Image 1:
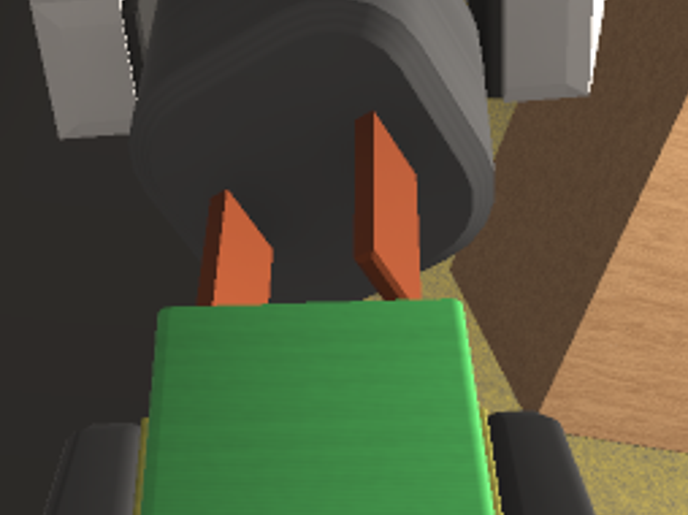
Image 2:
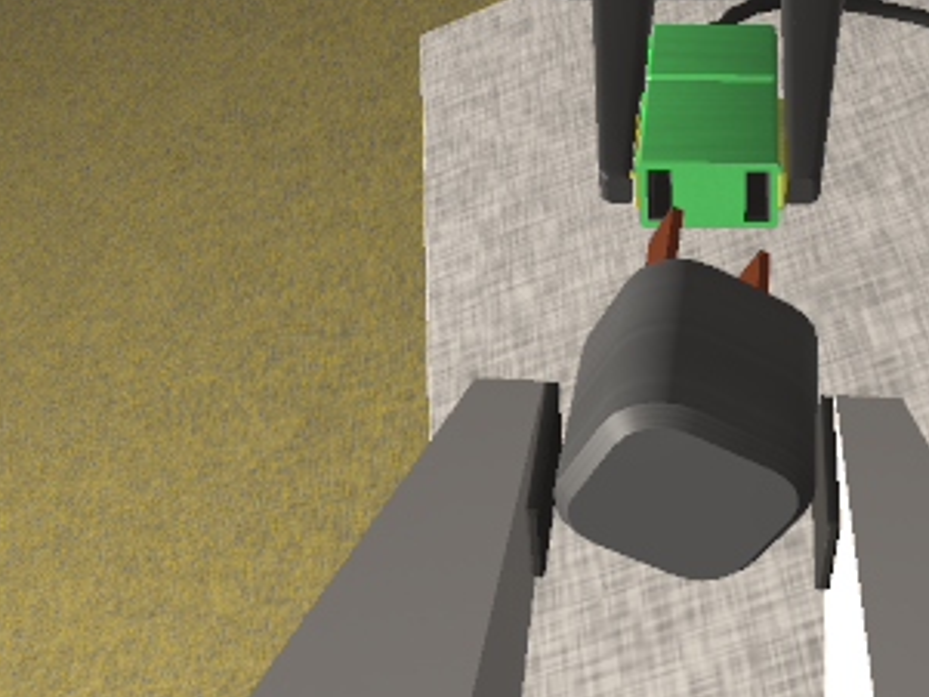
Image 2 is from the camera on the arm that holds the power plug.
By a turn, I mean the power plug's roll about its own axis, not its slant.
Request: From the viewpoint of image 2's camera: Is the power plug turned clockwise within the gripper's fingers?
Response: Yes
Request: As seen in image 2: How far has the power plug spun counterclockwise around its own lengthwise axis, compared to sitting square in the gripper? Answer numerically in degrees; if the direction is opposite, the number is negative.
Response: -27
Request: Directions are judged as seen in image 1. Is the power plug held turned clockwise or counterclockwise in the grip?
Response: Counterclockwise
